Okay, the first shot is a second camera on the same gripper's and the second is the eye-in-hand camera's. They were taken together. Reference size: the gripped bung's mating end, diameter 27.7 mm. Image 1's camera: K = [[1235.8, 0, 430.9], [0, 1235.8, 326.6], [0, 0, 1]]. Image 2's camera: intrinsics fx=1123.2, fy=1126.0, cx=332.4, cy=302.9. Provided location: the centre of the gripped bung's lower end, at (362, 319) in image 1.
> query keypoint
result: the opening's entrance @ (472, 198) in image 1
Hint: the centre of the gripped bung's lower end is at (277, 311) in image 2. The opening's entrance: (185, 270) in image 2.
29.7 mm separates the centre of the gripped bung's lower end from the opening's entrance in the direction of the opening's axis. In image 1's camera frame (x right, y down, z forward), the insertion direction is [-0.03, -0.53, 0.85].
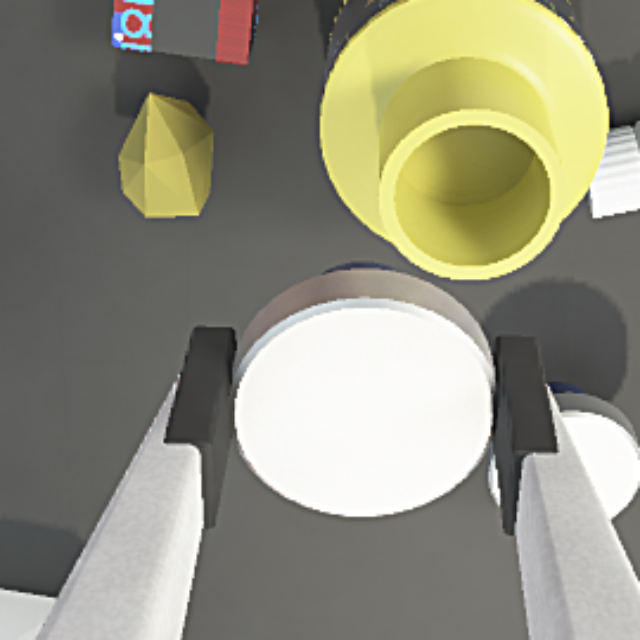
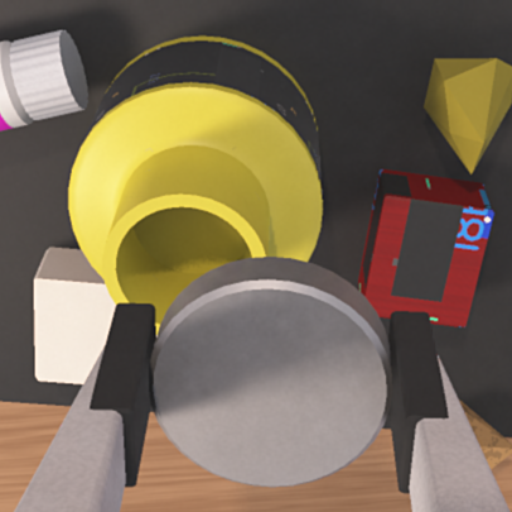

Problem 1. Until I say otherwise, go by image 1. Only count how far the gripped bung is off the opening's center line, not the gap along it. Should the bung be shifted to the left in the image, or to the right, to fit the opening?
It should be shifted to the right.
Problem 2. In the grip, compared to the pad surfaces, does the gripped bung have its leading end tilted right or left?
left
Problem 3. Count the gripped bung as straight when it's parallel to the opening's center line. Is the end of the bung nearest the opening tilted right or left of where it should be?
left
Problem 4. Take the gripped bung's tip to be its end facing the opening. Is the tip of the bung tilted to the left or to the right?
The tip is tilted to the left.
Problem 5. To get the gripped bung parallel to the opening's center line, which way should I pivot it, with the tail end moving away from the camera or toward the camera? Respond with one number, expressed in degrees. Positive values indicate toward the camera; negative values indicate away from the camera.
1
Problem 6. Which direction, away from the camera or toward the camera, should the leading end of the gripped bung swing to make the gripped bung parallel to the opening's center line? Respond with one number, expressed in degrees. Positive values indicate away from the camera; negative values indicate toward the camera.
1
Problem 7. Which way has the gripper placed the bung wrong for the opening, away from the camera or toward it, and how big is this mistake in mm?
Away from the camera, 6.2 mm.
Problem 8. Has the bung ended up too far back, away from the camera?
Yes
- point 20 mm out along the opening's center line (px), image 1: (479, 251)
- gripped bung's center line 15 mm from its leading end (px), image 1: (363, 372)
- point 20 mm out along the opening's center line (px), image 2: (176, 319)
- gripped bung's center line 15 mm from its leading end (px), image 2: (273, 354)
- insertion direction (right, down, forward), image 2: [-0.03, -0.49, 0.87]
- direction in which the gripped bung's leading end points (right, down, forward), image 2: [0.00, -0.48, 0.88]
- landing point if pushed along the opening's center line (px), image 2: (279, 238)
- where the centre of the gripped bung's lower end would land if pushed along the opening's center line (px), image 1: (365, 233)
